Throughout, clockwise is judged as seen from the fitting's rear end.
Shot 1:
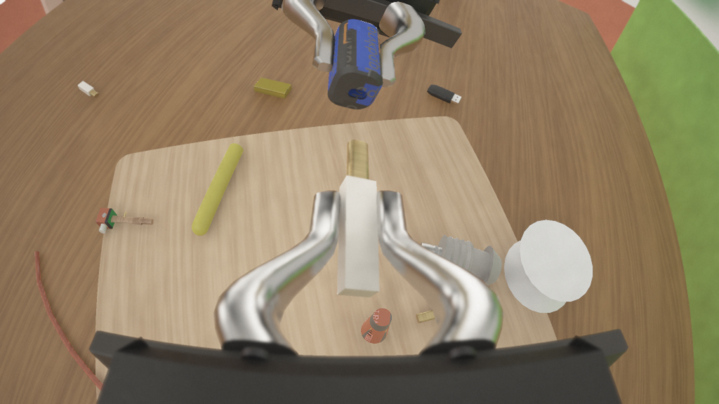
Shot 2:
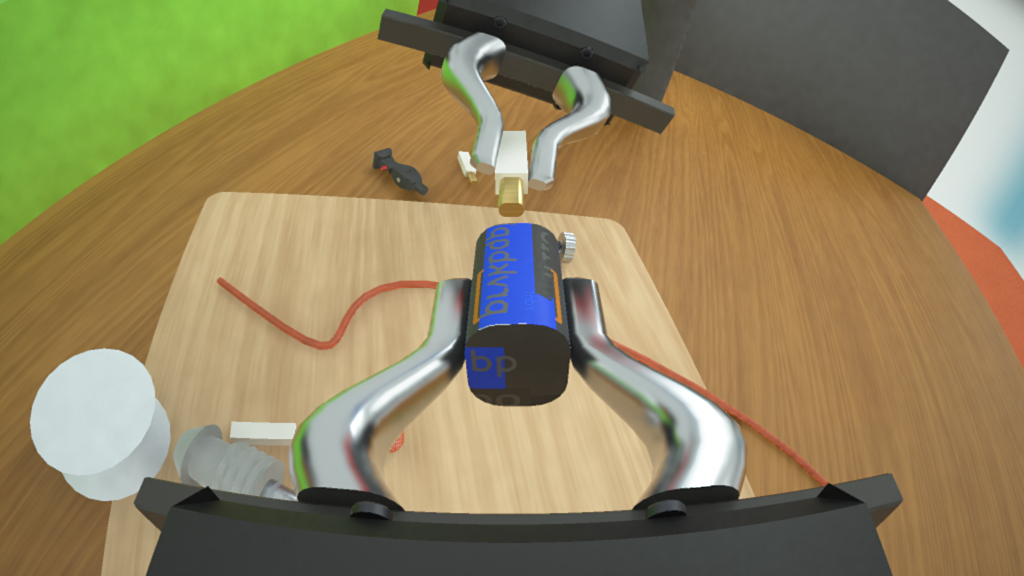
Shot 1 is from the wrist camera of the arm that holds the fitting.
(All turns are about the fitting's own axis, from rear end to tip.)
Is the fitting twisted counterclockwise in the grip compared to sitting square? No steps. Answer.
No
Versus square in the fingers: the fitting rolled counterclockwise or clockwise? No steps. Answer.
Clockwise
